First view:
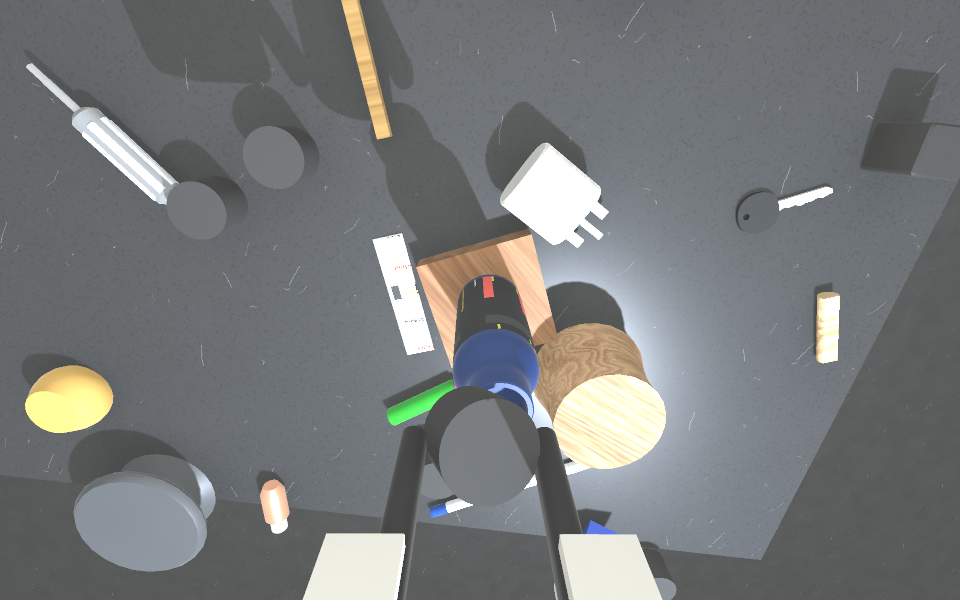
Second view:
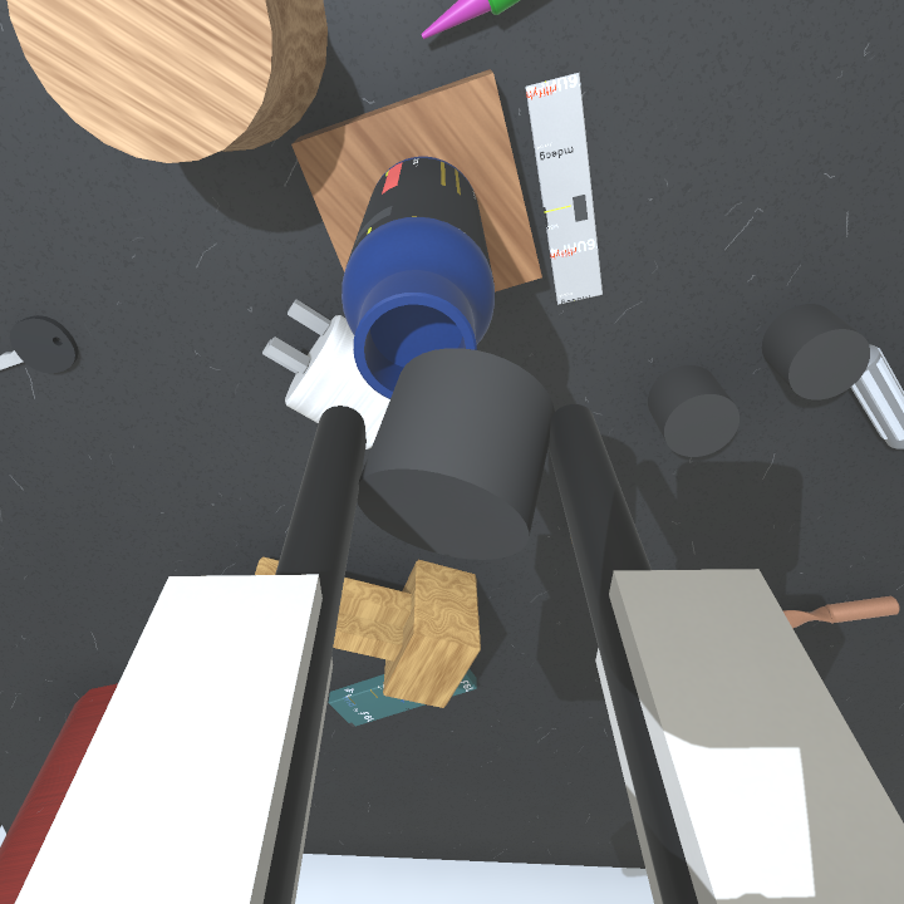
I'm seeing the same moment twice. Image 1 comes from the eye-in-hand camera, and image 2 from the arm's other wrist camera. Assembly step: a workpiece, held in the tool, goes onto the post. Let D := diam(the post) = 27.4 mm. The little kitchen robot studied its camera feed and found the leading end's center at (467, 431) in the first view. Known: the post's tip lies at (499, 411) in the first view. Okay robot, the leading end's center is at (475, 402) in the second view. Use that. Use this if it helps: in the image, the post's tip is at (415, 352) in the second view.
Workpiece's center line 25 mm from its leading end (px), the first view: (489, 450)
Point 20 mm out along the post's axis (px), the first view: (503, 444)
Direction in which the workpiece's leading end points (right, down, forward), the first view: [-0.29, 0.03, 0.96]
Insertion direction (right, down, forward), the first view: [-0.02, -0.36, 0.93]
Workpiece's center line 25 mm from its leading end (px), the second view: (443, 509)
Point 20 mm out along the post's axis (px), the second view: (412, 397)
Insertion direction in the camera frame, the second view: [-0.02, -0.56, 0.83]
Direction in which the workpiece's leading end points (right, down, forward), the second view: [0.25, -0.81, 0.53]
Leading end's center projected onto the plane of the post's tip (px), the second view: (471, 365)
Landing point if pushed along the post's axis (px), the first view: (468, 404)
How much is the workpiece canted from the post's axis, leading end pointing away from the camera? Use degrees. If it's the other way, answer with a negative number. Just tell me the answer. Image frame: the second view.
-23
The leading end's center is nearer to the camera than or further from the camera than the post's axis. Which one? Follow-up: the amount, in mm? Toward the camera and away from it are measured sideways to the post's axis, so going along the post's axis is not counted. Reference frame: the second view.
Further, 3.3 mm
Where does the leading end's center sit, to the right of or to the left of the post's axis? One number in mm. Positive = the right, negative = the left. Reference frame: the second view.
12.6
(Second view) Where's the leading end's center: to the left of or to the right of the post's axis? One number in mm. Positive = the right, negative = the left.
12.6
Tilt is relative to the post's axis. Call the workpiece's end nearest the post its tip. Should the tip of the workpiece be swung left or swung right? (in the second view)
It should be swung left.
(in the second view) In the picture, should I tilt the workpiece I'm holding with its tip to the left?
Yes
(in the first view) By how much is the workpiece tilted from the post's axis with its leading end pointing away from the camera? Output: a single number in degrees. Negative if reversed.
22
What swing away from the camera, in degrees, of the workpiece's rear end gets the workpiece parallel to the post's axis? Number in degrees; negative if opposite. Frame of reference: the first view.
22
